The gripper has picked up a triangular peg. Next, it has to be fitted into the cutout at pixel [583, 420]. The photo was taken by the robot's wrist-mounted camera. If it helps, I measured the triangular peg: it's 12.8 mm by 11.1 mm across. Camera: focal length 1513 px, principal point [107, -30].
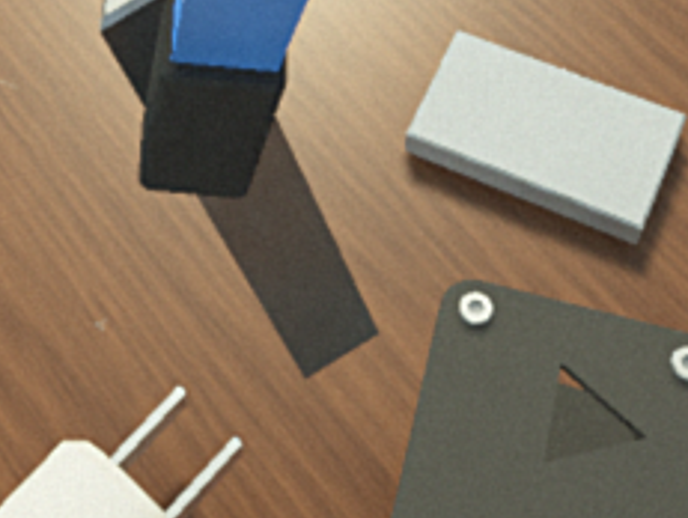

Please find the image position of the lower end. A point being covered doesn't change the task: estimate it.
[331, 339]
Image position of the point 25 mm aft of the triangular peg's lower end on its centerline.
[289, 262]
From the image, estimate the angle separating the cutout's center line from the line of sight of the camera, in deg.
20.6
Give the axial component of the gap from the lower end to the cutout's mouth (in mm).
12.4
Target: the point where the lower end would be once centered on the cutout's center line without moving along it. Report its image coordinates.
[595, 391]
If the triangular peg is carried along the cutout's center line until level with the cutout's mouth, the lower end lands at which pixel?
[331, 369]
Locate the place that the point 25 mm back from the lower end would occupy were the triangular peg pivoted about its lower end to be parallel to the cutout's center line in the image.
[331, 270]
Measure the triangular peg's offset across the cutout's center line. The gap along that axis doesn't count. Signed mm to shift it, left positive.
-37.7 mm
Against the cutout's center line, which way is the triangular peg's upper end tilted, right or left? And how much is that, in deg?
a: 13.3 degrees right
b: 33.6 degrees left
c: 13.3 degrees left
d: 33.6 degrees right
c
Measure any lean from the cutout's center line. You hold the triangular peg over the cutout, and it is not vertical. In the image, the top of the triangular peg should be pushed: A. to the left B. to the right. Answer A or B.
B
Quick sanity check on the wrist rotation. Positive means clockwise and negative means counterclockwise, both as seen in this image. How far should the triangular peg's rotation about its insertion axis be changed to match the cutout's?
14.6°
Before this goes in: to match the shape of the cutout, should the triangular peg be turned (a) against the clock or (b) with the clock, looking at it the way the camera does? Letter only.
b
